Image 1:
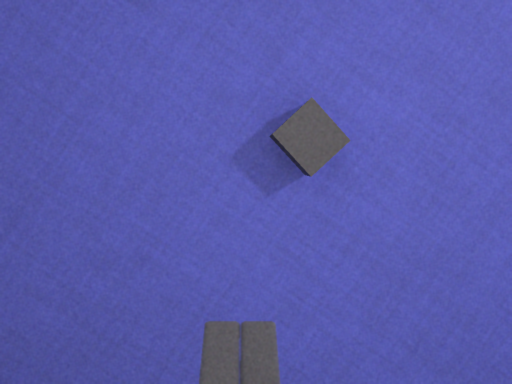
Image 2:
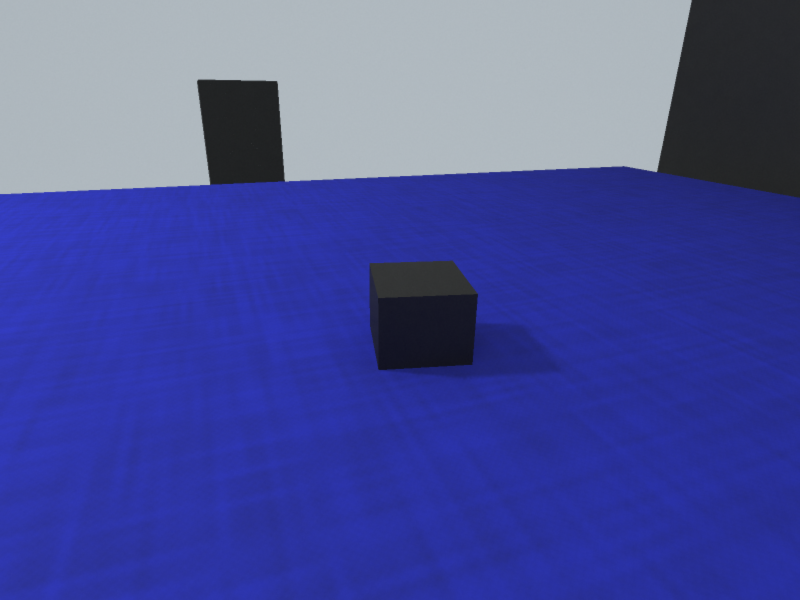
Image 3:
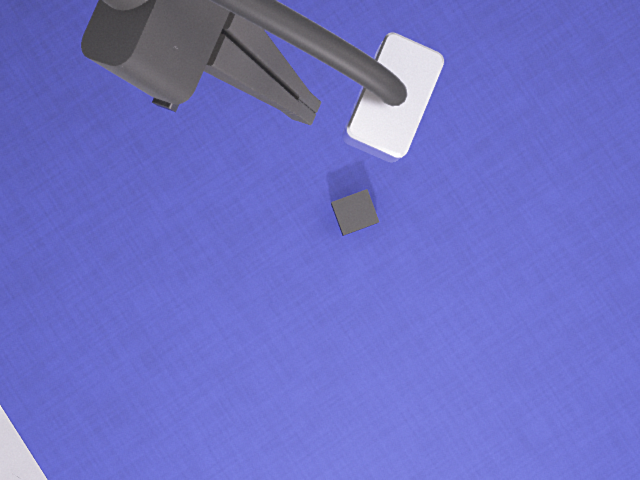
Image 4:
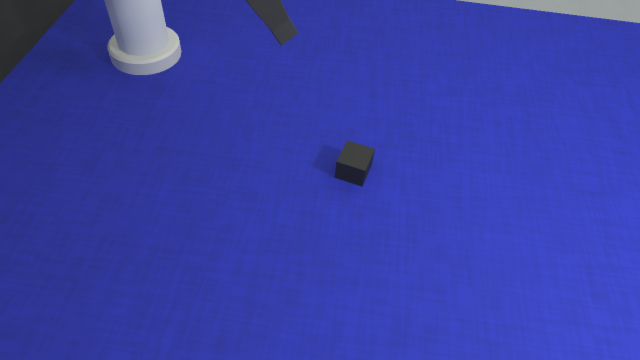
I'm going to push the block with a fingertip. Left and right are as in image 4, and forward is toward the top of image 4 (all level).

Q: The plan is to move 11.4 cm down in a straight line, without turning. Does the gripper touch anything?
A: No
